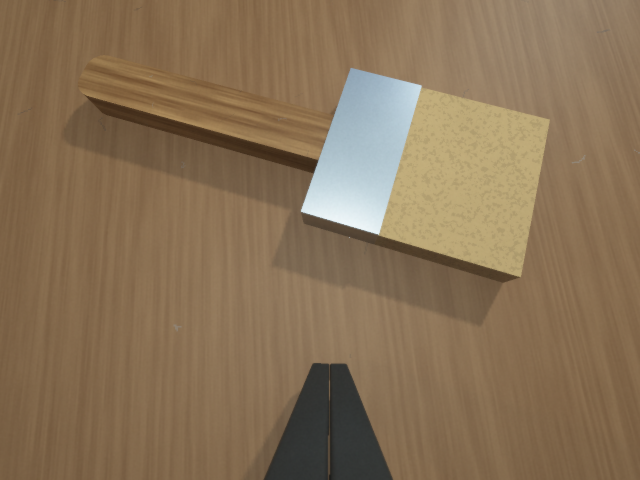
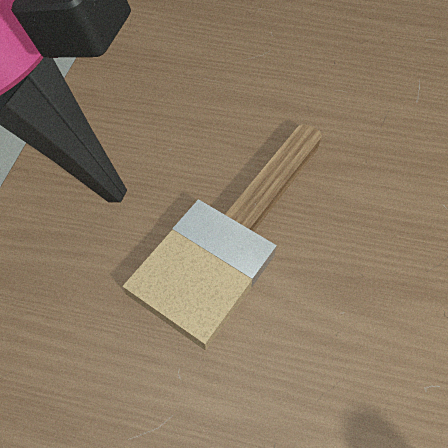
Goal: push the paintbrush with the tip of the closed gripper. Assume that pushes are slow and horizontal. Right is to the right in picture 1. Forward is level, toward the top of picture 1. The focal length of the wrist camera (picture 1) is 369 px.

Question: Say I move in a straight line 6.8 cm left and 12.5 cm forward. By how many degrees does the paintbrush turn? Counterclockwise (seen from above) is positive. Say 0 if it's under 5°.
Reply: -19

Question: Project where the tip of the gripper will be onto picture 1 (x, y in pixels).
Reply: (157, 42)

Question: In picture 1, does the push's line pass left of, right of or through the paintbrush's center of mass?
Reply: Left of it
